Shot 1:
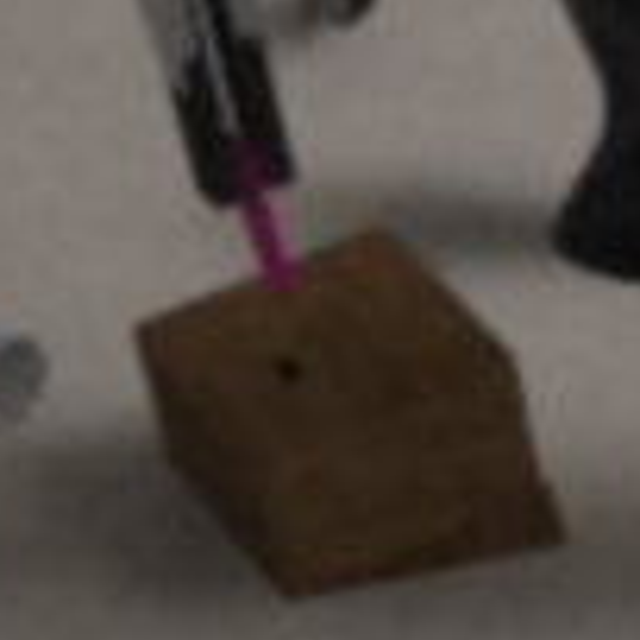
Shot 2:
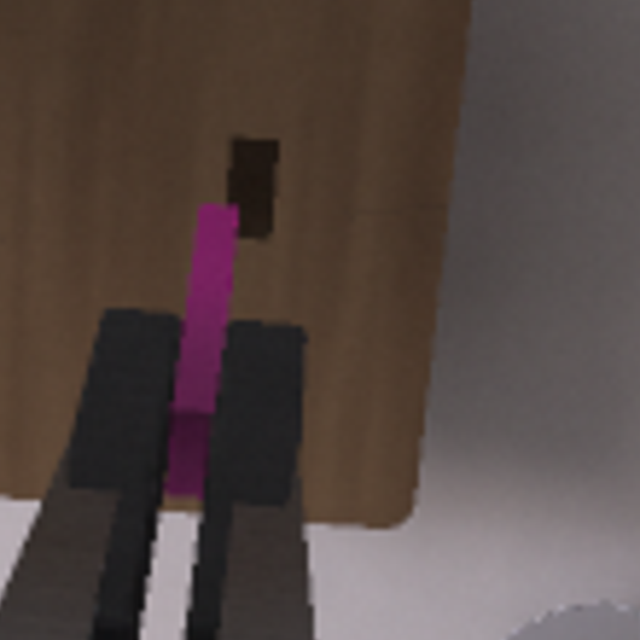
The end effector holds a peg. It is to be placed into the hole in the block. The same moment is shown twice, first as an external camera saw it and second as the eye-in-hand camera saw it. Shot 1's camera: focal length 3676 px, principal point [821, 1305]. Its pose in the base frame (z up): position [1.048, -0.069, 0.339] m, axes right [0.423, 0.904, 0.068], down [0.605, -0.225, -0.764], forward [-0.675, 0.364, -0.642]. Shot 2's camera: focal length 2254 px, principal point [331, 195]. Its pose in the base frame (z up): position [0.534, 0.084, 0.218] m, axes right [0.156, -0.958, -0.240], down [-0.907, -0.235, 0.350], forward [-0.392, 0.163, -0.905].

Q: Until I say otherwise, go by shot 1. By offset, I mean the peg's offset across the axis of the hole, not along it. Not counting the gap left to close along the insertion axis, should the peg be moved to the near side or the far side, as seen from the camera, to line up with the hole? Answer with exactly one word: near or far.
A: far
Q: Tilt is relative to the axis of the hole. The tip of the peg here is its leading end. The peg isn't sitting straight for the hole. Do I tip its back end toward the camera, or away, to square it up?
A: Toward
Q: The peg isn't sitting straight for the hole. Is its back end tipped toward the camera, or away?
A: Away
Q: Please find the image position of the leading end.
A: [279, 282]
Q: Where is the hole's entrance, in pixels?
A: [287, 369]
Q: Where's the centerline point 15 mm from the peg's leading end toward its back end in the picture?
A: [252, 200]
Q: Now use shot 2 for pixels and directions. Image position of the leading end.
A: [216, 247]
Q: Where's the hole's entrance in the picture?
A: [251, 189]
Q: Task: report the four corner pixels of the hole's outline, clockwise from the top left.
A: [230, 136], [279, 140], [271, 241], [223, 237]
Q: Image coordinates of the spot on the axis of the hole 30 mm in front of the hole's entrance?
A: [233, 330]
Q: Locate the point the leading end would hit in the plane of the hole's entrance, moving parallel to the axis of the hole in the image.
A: [228, 170]
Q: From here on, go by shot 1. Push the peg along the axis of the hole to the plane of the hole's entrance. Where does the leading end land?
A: [302, 368]
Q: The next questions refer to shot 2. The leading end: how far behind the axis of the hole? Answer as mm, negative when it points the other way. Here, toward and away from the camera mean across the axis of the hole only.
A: -2
